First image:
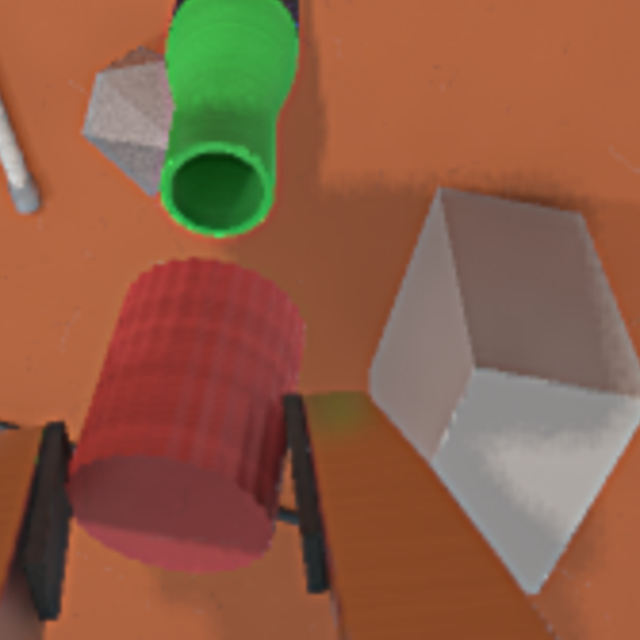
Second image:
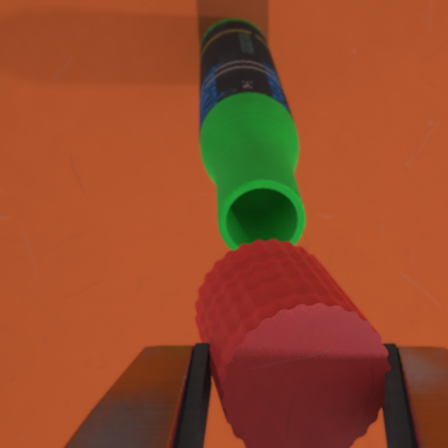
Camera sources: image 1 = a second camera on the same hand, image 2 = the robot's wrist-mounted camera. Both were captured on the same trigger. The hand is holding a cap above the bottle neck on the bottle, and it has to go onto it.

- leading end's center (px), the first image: (213, 322)
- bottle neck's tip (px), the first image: (216, 191)
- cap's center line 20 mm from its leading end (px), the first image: (173, 487)
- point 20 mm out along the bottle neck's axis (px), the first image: (205, 293)
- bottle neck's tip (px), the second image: (262, 221)
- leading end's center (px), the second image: (265, 306)
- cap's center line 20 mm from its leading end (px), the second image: (301, 373)
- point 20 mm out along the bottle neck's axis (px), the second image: (271, 279)
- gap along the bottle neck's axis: 26.0 mm
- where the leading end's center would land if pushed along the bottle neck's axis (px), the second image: (254, 226)
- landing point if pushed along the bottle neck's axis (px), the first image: (226, 185)

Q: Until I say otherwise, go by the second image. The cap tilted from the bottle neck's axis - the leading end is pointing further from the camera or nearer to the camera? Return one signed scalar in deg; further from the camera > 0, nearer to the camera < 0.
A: 7

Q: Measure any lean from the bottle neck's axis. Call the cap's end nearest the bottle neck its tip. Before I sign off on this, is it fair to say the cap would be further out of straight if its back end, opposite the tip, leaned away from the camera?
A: No

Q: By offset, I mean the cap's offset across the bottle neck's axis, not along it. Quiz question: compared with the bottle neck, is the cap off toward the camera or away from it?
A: Away from it

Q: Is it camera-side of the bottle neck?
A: No.

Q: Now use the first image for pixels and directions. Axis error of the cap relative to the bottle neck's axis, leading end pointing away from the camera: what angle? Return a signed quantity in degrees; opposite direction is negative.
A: -9

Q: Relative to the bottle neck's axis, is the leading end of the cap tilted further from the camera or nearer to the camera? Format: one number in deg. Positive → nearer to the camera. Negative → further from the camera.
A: 9
